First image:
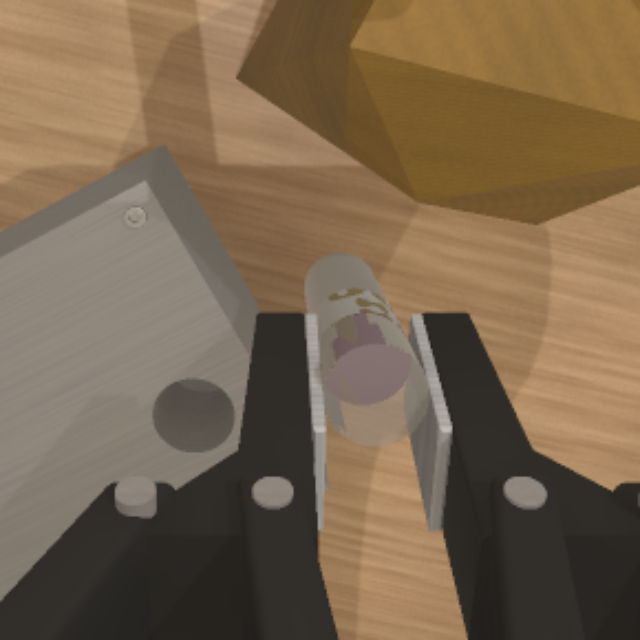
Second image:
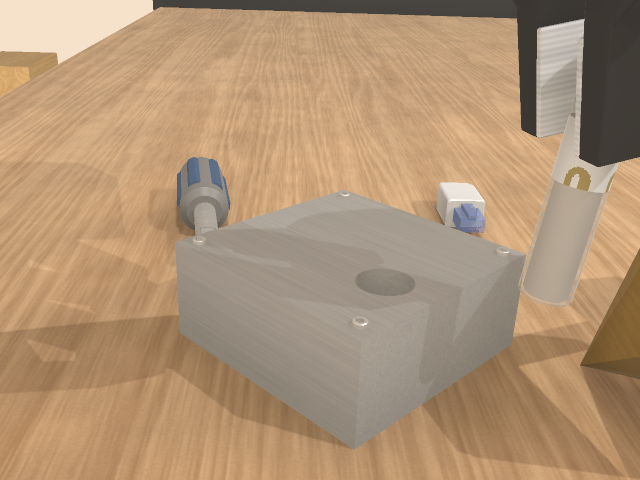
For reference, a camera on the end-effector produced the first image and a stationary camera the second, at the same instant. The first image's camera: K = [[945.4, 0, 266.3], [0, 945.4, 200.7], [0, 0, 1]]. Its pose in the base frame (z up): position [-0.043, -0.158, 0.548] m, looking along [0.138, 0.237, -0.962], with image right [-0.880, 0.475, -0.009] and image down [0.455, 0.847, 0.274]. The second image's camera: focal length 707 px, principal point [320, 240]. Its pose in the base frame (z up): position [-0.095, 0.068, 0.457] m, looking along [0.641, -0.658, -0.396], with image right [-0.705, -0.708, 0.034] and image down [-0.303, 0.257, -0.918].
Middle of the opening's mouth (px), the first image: [193, 416]
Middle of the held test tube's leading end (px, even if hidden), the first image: [339, 286]
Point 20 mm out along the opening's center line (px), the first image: [185, 466]
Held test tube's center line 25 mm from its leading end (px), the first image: [350, 320]
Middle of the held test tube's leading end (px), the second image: [543, 295]
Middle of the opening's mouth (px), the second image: [385, 281]
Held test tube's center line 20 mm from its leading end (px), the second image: [566, 225]
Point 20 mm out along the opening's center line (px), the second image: [390, 218]
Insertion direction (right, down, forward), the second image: [-0.03, 0.92, 0.40]
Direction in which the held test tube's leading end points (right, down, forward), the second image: [-0.17, 0.92, 0.36]
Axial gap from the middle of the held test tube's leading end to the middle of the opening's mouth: 7 mm
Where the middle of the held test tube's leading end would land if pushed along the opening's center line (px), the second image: [539, 319]
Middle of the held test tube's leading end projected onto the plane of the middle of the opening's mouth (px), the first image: [337, 274]
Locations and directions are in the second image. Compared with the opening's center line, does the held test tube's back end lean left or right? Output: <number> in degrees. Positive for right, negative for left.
7.1
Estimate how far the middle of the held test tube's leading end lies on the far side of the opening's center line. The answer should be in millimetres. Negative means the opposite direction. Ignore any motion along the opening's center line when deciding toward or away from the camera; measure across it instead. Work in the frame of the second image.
-10
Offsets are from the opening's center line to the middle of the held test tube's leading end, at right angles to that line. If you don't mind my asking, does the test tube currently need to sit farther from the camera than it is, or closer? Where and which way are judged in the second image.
farther
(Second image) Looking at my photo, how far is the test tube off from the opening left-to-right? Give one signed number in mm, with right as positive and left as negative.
+43 mm
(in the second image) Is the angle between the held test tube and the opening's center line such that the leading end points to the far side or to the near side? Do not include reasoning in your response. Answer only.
Near side
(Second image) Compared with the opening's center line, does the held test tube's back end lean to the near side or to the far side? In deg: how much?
3.5 degrees to the far side
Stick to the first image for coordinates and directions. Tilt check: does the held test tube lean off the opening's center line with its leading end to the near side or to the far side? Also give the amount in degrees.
7.9 degrees to the far side
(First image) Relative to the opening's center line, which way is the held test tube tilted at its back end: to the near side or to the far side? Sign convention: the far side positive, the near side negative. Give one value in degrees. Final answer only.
-7.9
